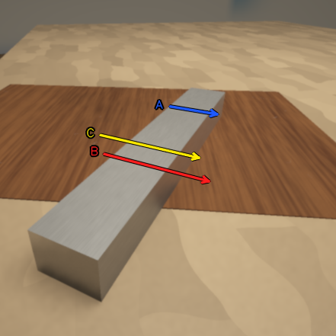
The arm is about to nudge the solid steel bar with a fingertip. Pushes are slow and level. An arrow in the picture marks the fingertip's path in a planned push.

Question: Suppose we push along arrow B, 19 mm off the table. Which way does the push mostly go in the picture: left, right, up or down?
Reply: right

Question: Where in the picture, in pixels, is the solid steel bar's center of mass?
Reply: [165, 149]

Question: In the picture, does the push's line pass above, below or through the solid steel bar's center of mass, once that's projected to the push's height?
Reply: Below it

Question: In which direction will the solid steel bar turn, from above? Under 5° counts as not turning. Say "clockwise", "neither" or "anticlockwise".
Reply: anticlockwise
